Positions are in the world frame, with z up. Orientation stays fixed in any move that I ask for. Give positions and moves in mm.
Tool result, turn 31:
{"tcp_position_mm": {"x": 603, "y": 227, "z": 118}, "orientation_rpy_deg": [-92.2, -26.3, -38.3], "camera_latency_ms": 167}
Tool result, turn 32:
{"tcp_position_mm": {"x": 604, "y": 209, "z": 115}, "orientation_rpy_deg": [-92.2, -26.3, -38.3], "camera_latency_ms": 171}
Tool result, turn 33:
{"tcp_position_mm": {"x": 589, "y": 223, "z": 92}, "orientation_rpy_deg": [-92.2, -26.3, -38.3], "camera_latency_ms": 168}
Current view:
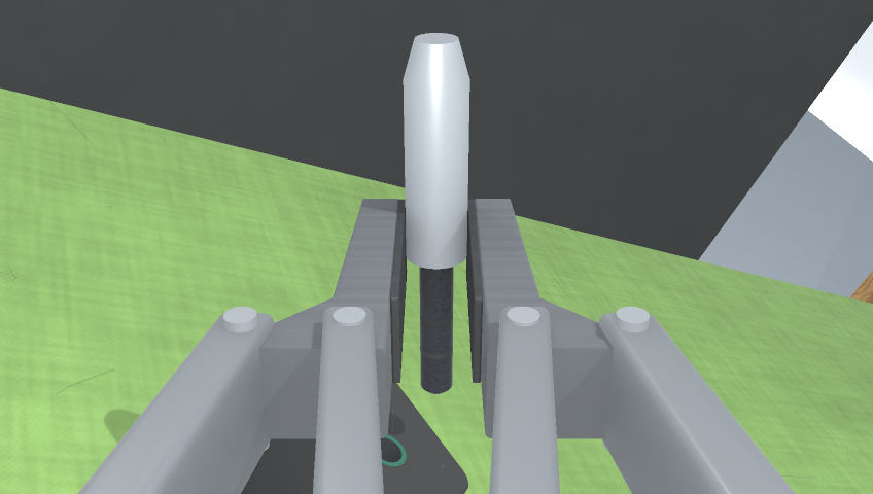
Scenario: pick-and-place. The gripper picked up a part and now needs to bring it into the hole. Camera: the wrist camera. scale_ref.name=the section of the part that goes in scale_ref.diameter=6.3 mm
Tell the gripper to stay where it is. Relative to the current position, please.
{"x": 0, "y": 0, "z": 0}
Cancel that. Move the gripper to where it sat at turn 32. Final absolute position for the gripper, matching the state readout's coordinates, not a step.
{"x": 604, "y": 209, "z": 115}
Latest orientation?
[-92.2, -26.3, -38.3]
